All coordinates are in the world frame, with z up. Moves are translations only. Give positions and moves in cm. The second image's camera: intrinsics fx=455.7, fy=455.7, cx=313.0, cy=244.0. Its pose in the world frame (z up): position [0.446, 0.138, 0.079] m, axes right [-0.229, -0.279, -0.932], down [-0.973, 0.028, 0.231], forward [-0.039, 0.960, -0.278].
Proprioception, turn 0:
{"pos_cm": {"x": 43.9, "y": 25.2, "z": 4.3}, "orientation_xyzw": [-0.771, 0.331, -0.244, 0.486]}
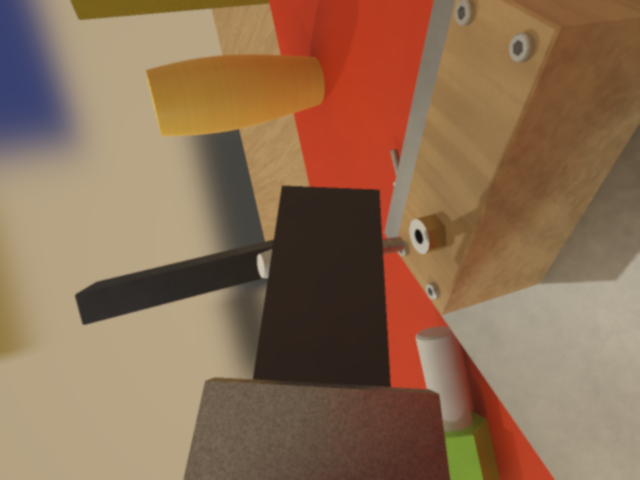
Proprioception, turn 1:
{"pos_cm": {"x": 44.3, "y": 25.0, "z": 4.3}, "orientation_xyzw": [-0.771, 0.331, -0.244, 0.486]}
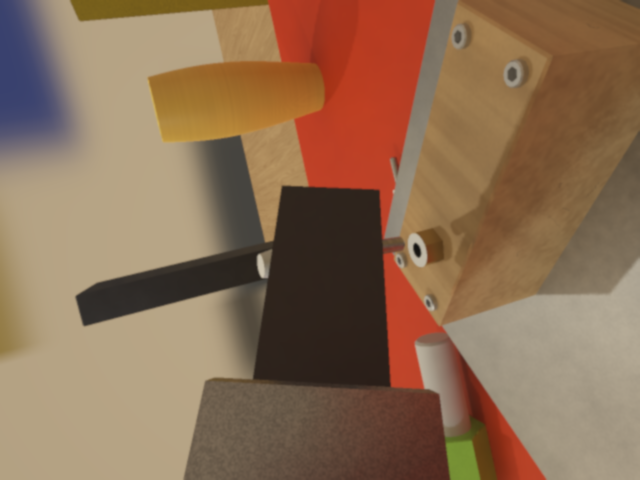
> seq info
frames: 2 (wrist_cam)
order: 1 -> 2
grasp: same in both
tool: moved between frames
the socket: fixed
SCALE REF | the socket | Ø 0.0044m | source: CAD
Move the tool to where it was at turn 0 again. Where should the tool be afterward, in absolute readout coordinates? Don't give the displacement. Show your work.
Now at {"x": 44.3, "y": 25.0, "z": 4.3}
Move by {"x": -0.4, "y": 0.2, "z": 0.0}
x: 44.3 - 0.4 = 43.9
y: 25.0 + 0.2 = 25.2
z: 4.3 + 0.0 = 4.3
Answer: {"x": 43.9, "y": 25.2, "z": 4.3}
